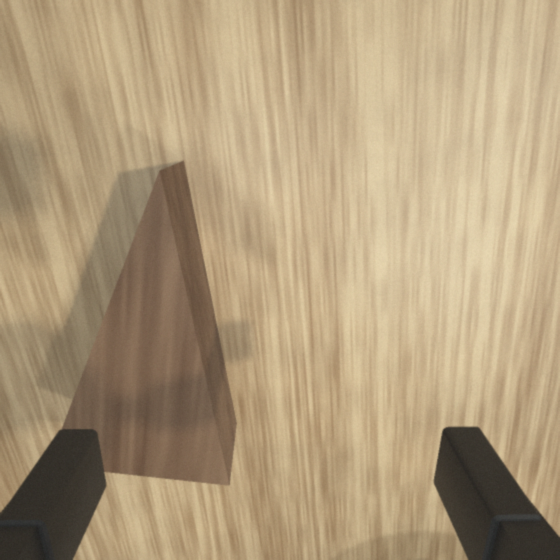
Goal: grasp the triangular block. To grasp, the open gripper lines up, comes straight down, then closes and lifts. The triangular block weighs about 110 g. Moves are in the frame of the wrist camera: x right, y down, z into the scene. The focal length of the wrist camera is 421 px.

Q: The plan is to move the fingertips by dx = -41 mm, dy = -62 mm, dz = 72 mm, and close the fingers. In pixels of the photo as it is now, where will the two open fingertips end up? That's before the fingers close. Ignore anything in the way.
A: (77, 238) and (277, 239)

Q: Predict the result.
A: It's held firmly, and lifts cleanly.

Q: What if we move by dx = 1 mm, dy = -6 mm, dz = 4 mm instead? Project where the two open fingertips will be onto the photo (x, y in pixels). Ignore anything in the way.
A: (112, 429) and (433, 427)

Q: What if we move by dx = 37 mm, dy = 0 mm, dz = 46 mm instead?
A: (258, 404) and (490, 403)

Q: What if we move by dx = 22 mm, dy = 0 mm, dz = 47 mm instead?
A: (217, 403) and (448, 402)

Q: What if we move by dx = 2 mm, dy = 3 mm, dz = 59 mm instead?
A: (170, 403) and (385, 402)

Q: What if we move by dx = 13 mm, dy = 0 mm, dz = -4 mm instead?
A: (147, 466) and (495, 463)

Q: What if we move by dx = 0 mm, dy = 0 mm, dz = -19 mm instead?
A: (64, 497) and (470, 493)
